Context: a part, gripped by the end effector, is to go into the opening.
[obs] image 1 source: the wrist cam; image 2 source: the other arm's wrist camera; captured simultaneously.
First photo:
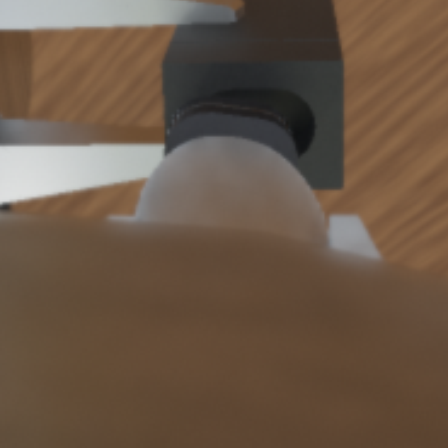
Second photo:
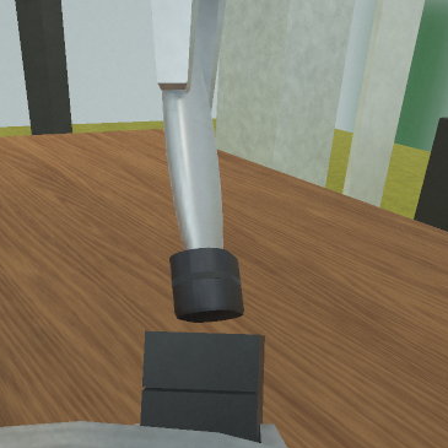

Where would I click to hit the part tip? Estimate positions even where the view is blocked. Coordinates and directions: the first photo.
(230, 137)
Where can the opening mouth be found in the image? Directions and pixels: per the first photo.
(254, 127)
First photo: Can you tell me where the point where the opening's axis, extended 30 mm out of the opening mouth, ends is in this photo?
(246, 214)
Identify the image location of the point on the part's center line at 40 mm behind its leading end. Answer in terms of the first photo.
(232, 219)
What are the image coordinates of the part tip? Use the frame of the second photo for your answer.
(211, 316)
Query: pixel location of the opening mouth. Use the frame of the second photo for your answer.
(212, 333)
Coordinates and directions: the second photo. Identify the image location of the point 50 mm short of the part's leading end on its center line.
(188, 110)
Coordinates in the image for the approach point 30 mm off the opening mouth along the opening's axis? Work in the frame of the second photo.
(217, 204)
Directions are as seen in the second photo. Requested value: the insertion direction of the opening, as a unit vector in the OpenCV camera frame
[-0.03, 1.00, -0.09]
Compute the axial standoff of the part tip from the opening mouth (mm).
3.7 mm
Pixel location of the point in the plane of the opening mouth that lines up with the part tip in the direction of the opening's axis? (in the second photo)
(210, 333)
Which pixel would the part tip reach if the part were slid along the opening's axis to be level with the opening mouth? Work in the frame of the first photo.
(231, 128)
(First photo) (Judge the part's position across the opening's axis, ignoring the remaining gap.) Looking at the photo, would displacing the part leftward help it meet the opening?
No
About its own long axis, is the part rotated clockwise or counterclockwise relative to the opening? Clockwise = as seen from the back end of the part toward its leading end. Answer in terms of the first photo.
Clockwise
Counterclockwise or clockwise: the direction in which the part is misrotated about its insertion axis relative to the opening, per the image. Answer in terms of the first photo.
clockwise
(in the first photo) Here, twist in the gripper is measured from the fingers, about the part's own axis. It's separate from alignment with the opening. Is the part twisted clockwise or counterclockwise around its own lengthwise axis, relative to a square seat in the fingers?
Clockwise
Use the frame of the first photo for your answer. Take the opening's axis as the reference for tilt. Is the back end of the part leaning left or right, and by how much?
Right, 3°
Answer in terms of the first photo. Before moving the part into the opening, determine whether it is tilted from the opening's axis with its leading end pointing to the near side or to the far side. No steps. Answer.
Far side
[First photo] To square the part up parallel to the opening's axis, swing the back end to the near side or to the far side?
Far side
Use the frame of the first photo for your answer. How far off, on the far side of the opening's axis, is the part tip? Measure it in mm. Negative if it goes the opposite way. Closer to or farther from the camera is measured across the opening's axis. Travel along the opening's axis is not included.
0.6
